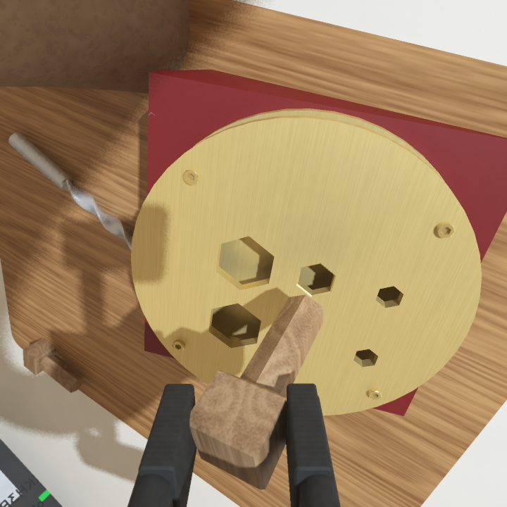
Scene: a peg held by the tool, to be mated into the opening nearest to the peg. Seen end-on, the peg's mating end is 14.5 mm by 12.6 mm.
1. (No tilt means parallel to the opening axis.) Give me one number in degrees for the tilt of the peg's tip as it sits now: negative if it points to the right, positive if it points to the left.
-17°
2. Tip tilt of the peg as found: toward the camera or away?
As found, the tip is tilted 13° toward the camera.
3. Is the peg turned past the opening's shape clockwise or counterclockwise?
counterclockwise
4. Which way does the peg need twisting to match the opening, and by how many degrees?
Clockwise, 10°
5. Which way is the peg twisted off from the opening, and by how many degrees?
Counterclockwise, 10°
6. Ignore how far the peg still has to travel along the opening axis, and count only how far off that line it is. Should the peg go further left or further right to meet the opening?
right
